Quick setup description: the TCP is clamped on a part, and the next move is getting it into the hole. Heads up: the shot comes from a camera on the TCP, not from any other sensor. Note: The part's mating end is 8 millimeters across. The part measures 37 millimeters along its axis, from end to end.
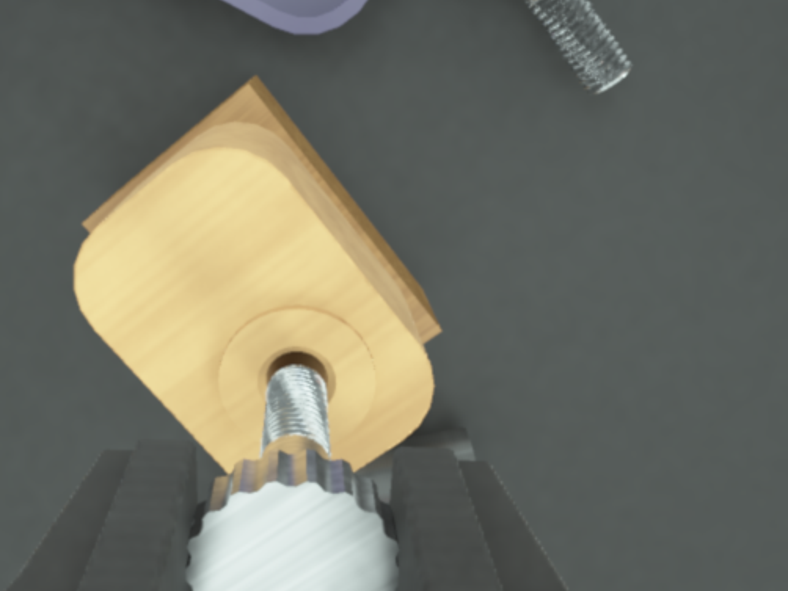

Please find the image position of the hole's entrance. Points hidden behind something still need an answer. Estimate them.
(296, 382)

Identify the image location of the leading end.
(296, 391)

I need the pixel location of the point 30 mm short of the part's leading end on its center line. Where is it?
(293, 529)

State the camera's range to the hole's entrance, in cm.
10.6 cm

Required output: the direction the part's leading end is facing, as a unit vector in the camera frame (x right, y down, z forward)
[0.04, -0.34, 0.94]

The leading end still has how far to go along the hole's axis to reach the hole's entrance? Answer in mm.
3 mm

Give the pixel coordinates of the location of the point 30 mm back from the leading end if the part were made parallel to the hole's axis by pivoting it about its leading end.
(295, 529)

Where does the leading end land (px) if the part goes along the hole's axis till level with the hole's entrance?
(296, 382)
